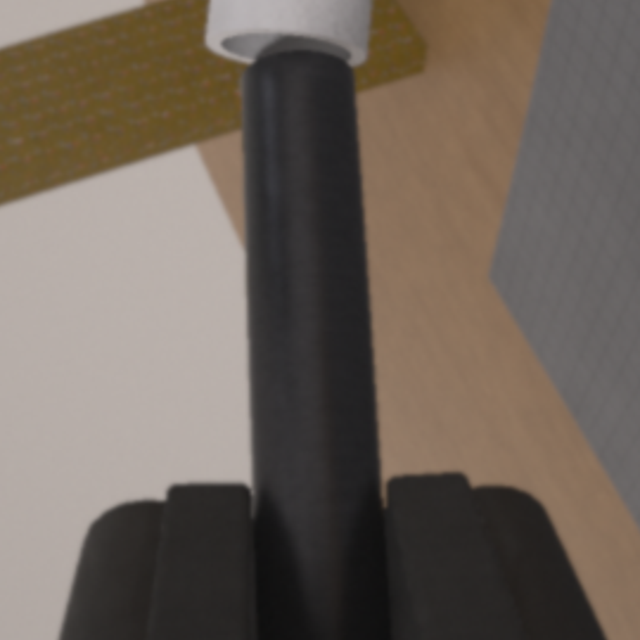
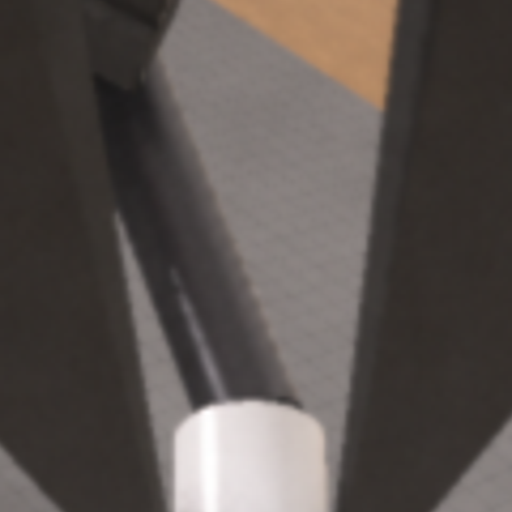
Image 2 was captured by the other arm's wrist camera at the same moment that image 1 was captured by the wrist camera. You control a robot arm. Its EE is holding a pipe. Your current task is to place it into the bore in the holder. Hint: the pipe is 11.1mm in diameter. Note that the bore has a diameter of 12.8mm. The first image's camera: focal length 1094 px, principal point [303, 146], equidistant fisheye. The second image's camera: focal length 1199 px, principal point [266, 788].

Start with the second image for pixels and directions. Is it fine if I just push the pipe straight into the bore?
No. Swing the pipe's tail end 18° to the right, pivoting on its tip. Shift the pipe 0.6 mm to the left and 1.7 mm nearer to the camera. Then push it straight in.
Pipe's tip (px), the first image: [297, 78]
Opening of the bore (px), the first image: [286, 50]
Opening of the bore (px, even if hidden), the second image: [249, 442]
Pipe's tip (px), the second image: [255, 429]
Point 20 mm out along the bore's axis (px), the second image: [245, 274]
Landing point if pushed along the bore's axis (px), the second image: [255, 450]
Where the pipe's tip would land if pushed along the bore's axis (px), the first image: [300, 54]
